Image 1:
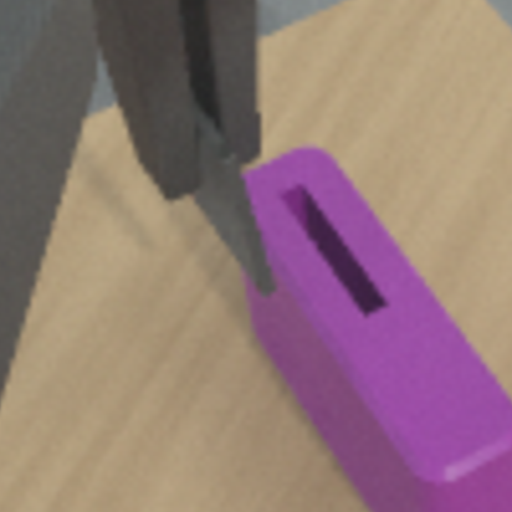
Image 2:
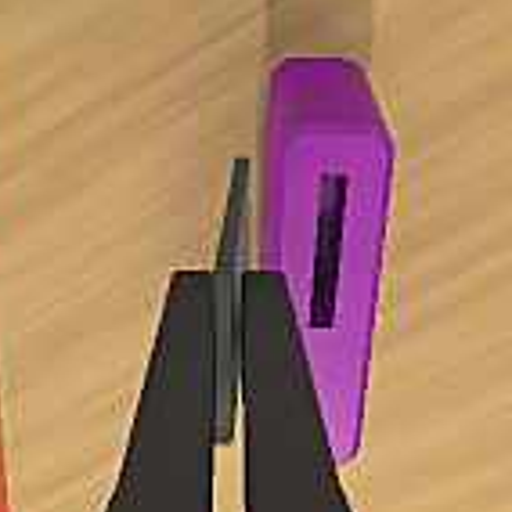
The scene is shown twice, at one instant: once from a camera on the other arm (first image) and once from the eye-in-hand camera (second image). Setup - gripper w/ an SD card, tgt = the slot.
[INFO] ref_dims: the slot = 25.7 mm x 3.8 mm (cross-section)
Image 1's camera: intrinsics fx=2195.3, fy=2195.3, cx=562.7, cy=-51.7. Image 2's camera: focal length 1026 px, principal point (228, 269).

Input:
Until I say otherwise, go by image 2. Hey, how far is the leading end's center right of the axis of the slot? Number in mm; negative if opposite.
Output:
-11.9
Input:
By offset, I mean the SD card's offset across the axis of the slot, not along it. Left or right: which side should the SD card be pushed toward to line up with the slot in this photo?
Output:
right
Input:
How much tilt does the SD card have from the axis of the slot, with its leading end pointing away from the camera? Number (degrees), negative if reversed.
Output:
-1
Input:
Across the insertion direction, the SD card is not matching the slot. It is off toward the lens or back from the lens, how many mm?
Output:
Toward the lens, 7.6 mm.
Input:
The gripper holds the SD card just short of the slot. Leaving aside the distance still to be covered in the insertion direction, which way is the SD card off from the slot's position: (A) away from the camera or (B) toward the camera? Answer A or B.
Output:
B
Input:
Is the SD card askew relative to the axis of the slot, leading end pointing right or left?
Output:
right
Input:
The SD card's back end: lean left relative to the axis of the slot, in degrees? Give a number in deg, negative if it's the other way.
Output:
5
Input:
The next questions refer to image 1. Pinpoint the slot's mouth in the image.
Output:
(332, 248)
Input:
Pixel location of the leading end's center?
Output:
(227, 236)
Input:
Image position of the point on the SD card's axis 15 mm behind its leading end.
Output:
(208, 174)
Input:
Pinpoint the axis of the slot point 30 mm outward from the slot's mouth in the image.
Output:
(314, 111)
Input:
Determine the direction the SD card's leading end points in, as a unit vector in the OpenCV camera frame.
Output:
[0.06, 0.65, 0.76]
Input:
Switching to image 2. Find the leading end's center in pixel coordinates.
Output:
(242, 235)
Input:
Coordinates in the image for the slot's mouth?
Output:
(327, 254)
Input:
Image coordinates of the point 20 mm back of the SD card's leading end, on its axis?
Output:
(231, 308)
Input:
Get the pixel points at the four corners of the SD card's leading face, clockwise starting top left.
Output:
(235, 156), (250, 157), (249, 308), (235, 307)
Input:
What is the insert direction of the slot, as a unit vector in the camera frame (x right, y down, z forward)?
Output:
[0.00, -0.46, 0.89]
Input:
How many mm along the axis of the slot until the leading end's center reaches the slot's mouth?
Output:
6.1 mm
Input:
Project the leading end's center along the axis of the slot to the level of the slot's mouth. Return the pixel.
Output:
(242, 217)
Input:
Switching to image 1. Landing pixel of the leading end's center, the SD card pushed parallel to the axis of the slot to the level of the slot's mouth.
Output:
(232, 262)
